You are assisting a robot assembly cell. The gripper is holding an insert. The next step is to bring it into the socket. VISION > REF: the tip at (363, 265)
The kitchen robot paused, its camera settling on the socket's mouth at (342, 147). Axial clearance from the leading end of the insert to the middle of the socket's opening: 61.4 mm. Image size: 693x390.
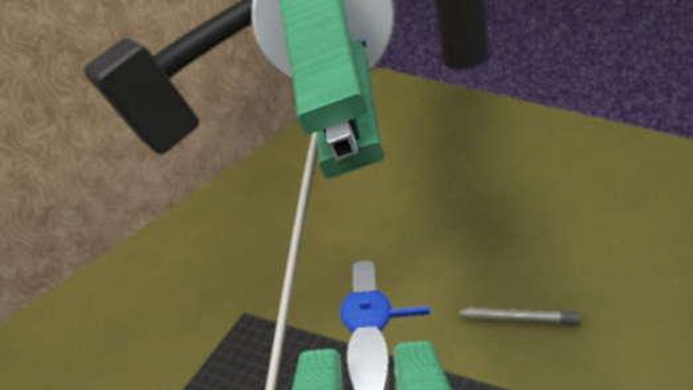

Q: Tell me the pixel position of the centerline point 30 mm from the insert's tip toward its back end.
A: (368, 353)
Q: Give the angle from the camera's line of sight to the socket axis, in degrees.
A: 30°
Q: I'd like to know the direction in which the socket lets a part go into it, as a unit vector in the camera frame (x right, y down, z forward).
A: [-0.12, -0.64, 0.76]
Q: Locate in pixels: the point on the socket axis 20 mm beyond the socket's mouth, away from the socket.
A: (347, 179)
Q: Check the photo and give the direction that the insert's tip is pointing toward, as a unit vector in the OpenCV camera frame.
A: [-0.06, -0.65, 0.76]
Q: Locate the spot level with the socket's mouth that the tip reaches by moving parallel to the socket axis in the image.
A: (346, 149)
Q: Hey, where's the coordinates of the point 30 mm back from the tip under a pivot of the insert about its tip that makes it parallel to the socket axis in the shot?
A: (377, 352)
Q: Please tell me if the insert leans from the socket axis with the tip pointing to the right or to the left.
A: Right
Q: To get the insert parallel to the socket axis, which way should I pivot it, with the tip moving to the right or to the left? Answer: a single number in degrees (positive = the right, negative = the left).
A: -4
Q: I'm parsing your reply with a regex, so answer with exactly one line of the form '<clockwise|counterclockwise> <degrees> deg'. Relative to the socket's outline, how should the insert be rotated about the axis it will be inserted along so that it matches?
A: counterclockwise 14 deg
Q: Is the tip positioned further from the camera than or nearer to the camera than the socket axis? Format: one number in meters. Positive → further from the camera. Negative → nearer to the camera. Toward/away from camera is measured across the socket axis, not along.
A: 0.0007
